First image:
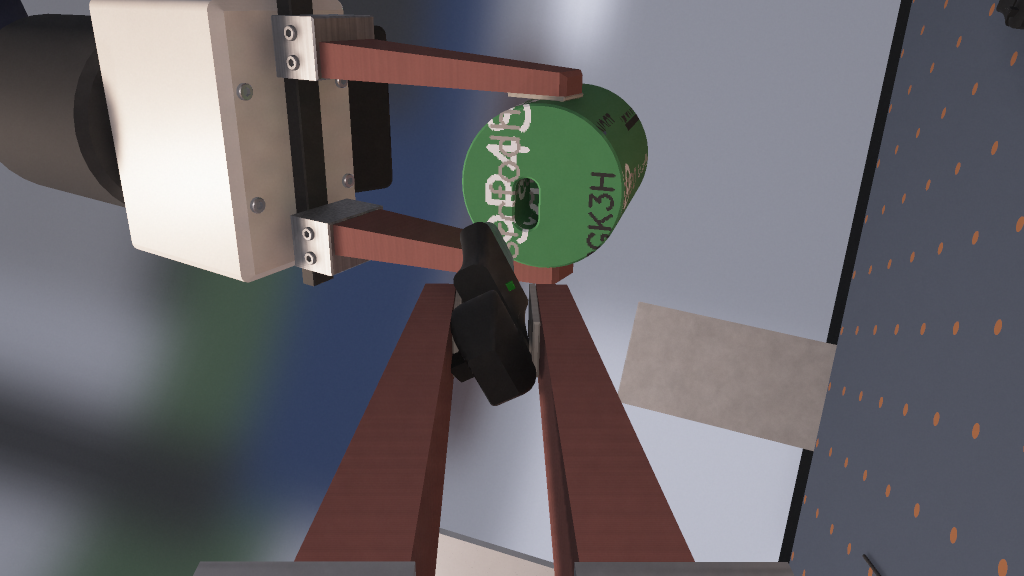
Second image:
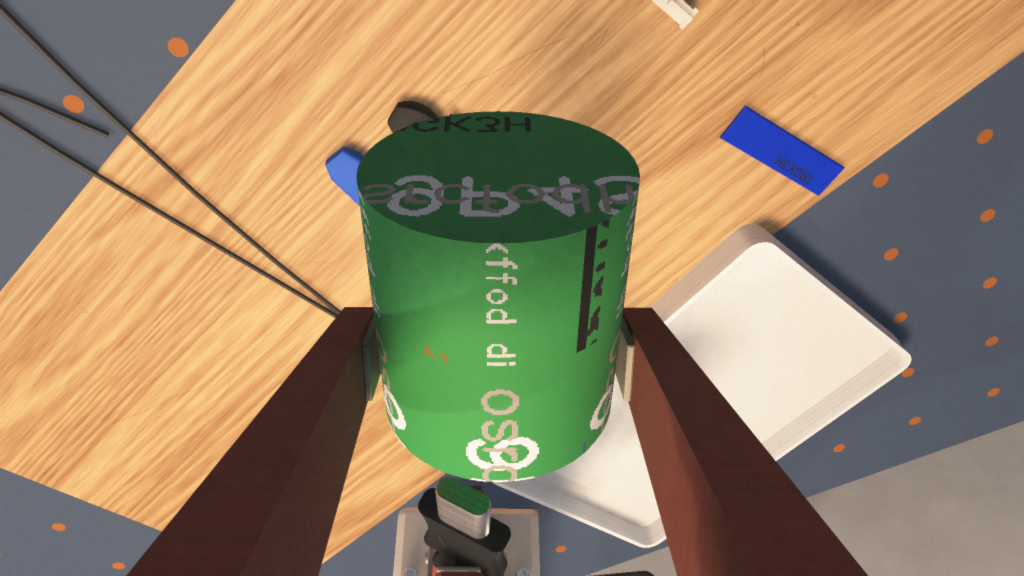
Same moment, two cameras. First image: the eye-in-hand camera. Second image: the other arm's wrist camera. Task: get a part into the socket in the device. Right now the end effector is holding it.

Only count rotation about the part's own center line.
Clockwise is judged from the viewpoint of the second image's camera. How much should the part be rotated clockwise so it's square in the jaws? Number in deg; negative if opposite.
-27
